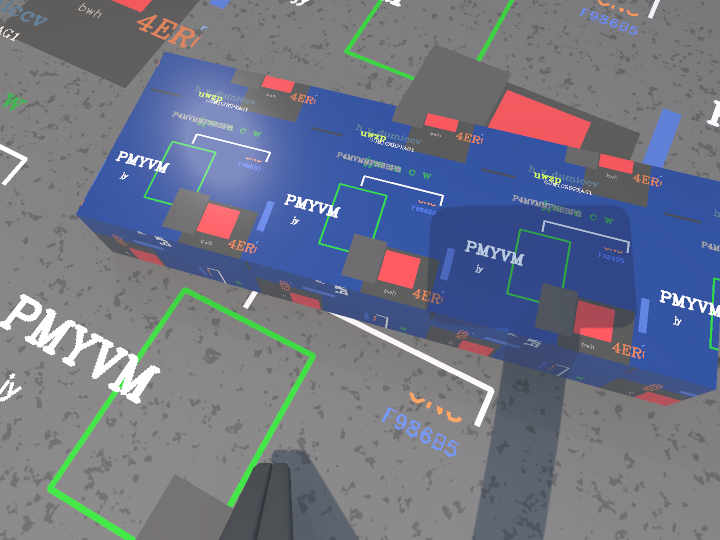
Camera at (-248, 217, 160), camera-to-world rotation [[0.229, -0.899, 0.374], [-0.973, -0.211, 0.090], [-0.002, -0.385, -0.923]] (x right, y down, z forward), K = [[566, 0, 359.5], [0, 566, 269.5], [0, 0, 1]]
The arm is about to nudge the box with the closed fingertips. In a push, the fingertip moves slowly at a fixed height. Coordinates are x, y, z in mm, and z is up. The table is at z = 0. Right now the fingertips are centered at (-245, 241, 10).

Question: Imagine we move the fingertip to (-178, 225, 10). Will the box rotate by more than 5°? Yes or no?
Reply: No
